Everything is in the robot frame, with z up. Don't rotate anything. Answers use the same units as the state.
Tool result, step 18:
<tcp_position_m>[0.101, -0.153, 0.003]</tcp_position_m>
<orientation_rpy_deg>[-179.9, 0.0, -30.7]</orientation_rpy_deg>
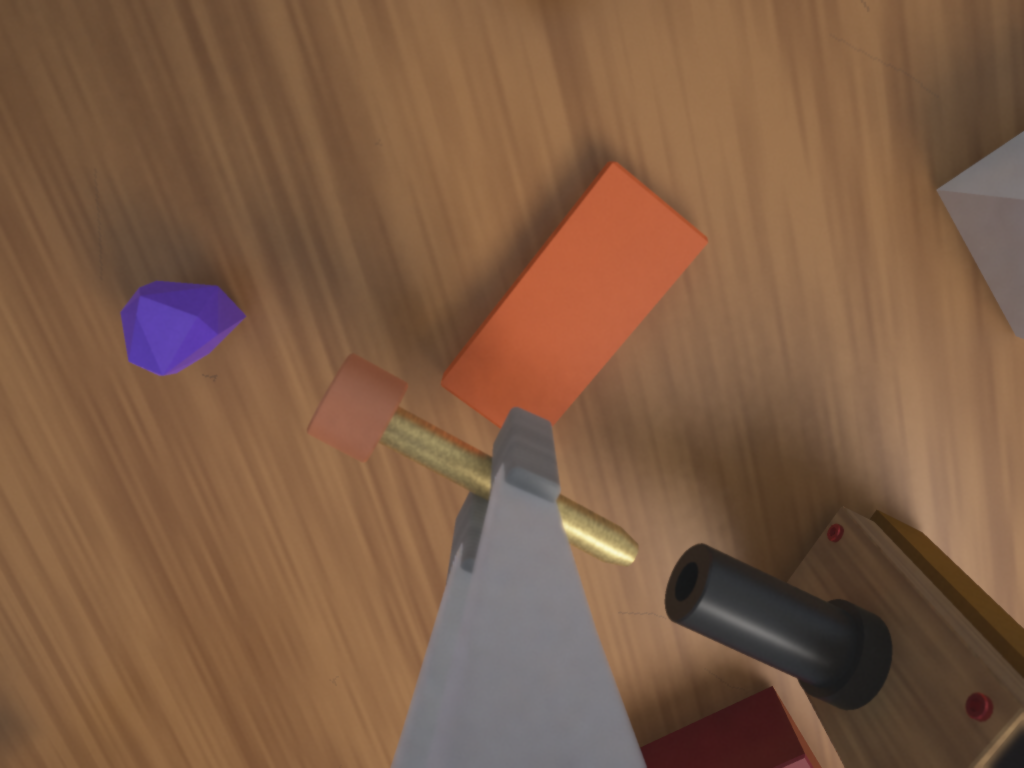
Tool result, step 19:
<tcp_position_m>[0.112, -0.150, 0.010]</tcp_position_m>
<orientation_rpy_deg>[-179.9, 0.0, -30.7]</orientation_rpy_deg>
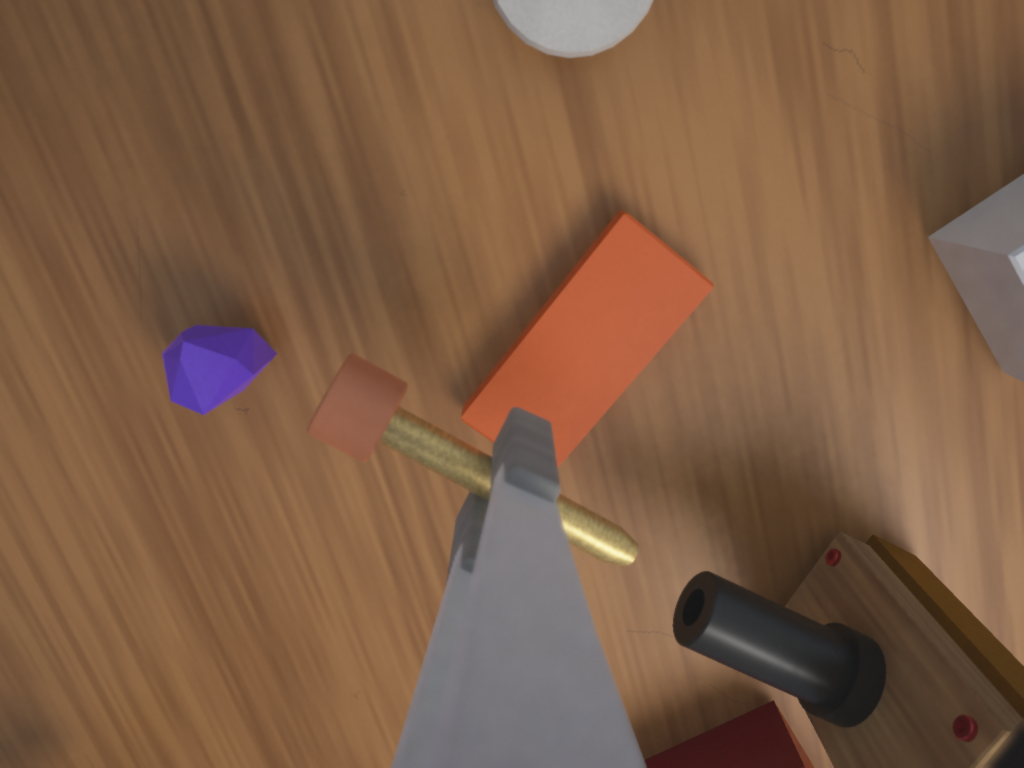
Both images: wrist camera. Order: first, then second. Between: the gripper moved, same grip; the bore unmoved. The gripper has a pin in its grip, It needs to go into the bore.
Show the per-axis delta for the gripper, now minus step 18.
[0.011, 0.003, 0.007]
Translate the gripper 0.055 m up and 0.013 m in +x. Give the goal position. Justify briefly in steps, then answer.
Now at [0.112, -0.150, 0.010]
Move by [0.013, 0.000, 0.055]
x: 0.112 + 0.013 = 0.125
y: -0.150 + 0.000 = -0.150
z: 0.010 + 0.055 = 0.065
Answer: [0.125, -0.150, 0.065]
